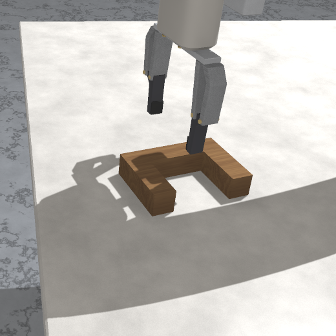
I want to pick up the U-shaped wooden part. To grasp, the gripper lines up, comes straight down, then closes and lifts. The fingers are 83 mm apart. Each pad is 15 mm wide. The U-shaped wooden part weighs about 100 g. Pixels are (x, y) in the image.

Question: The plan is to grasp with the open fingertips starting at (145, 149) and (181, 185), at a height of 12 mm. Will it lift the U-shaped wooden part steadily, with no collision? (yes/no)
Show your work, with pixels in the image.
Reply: Way in: clear.
The fingers overlap it by 15 mm from their tips.
Width at the pads: 25 mm
Once gripped, the pads press on it head-on.
Weight: about 100 g
Center of mass: (179, 170), 26 mm horizontally from the middle of where it's gripped
The pads can hold that.
Answer: yes
